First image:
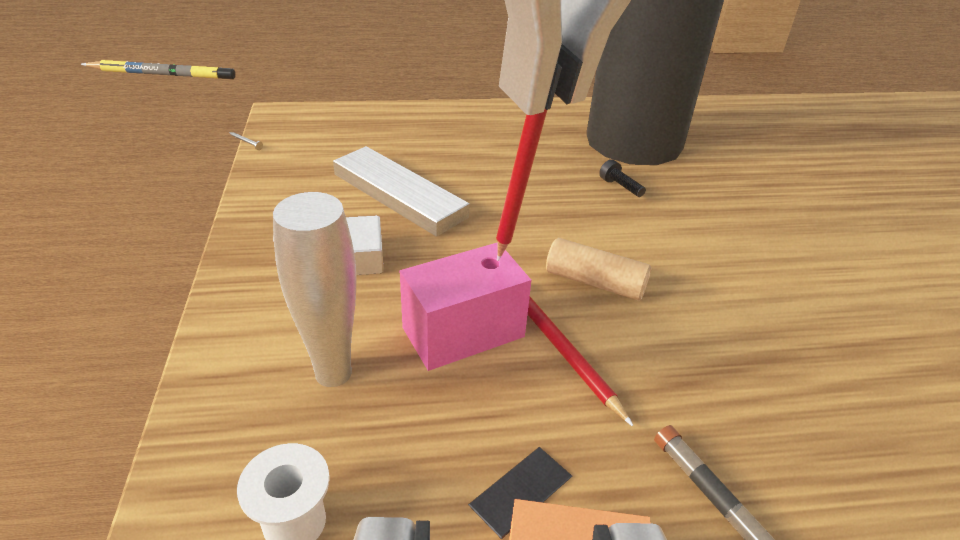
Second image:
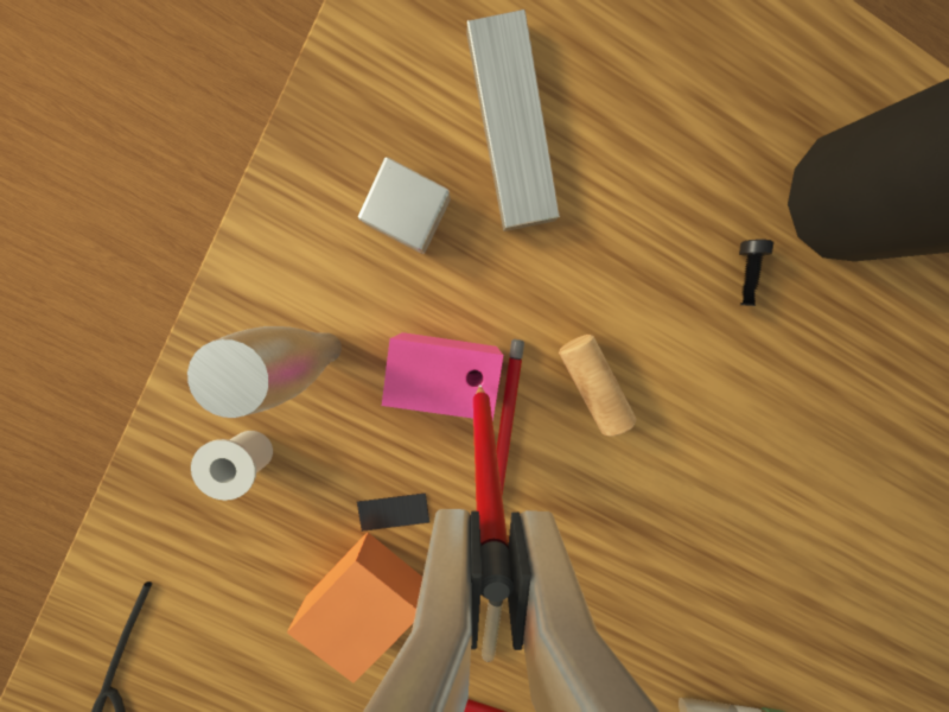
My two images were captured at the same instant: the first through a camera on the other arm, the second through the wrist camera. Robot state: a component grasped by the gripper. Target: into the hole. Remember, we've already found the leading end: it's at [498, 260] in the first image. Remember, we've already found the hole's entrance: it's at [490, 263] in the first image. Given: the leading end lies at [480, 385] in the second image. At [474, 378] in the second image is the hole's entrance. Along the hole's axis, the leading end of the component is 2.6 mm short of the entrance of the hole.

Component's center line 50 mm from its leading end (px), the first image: [518, 184]
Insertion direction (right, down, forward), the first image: [-0.04, 0.77, 0.63]
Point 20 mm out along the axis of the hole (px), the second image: [476, 387]
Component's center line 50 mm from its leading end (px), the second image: [484, 441]
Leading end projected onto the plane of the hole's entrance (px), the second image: [479, 384]
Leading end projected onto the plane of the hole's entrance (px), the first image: [498, 264]

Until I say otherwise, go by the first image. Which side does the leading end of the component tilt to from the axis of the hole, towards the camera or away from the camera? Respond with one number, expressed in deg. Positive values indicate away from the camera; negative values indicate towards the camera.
9

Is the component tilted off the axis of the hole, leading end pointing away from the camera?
Yes

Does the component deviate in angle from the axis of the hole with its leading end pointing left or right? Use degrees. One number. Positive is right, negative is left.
-7

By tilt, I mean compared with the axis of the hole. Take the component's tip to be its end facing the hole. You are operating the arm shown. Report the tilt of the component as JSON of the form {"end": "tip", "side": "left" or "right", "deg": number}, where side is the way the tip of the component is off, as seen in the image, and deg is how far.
{"end": "tip", "side": "left", "deg": 7}

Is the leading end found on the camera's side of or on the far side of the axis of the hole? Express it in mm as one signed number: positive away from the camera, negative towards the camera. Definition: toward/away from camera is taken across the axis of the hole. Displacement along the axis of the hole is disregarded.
-0.6

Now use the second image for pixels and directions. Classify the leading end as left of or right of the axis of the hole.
Right

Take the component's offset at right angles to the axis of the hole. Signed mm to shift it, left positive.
2.5 mm
